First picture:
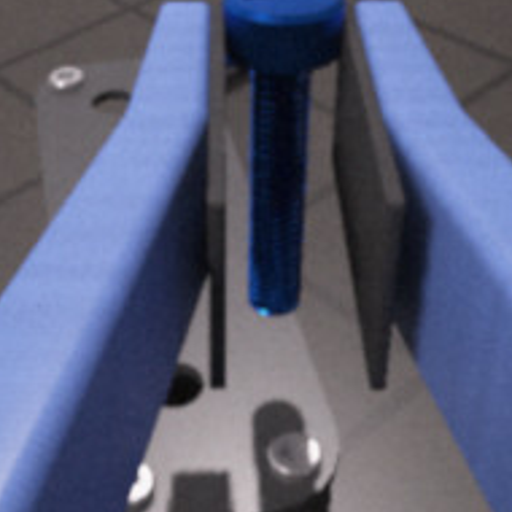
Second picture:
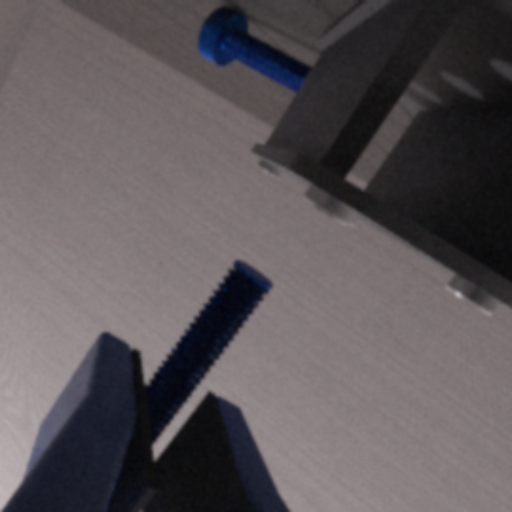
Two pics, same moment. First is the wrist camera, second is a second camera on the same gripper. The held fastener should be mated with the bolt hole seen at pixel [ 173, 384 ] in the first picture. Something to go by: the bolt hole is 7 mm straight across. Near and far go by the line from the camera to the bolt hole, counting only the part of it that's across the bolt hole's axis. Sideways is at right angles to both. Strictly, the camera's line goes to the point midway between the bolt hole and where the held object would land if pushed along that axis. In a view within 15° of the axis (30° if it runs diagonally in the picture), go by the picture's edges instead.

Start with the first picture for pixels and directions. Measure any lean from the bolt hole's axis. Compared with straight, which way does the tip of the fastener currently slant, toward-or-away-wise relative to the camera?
Toward the camera

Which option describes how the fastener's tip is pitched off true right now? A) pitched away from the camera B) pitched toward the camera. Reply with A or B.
B

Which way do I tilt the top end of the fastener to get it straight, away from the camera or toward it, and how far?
Toward the camera, 3 degrees

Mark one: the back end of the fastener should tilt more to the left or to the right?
left

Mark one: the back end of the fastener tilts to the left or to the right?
right

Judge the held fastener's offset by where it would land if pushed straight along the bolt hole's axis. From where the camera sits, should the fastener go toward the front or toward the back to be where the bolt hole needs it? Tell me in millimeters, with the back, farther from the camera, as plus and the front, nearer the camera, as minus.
-1.0 mm

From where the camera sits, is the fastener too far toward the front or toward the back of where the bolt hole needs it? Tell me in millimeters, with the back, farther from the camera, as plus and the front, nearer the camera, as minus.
+1.0 mm

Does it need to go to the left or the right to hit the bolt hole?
left

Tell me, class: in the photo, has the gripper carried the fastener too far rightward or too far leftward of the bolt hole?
It has carried it too far rightward.

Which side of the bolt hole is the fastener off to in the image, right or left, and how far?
Right, 11.6 mm
